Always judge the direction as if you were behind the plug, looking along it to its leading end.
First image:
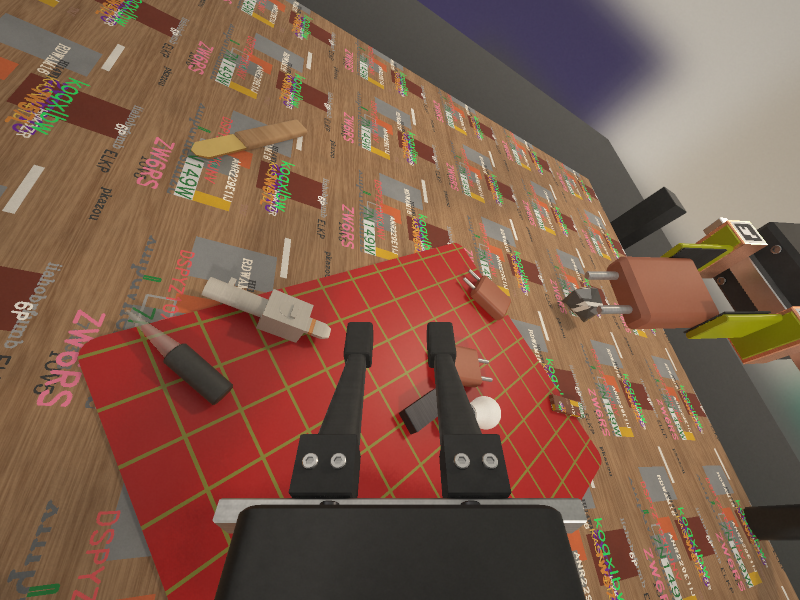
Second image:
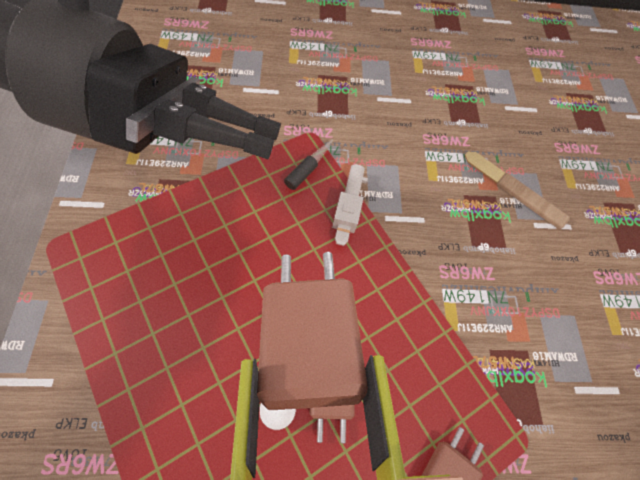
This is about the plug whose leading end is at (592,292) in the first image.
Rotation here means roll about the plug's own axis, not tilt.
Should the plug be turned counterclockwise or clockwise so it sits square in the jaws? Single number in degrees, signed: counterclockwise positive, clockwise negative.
-5
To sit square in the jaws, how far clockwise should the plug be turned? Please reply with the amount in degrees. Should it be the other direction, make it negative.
5
